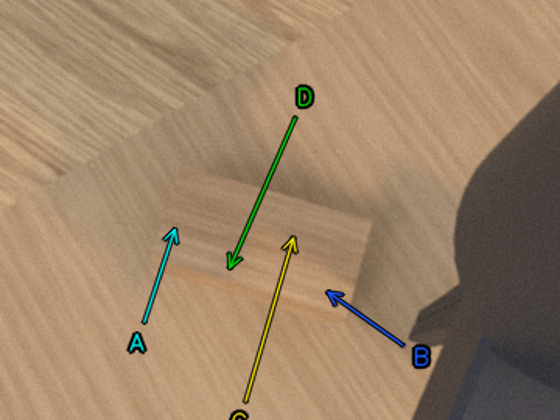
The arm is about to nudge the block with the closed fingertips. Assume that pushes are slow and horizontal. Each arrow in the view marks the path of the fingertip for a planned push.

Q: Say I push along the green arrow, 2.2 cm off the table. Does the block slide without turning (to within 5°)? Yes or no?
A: No
